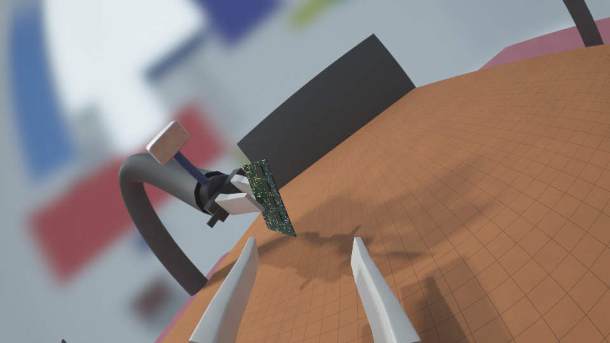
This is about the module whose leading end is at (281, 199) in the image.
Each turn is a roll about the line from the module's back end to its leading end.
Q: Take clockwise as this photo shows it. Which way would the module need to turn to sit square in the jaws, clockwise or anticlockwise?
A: Anticlockwise
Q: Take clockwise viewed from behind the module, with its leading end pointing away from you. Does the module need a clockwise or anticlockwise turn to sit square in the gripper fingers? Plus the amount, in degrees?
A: Clockwise, 27°
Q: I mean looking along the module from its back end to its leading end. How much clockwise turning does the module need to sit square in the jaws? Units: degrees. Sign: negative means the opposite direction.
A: +27
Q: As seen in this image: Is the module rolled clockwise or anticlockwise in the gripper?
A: Clockwise
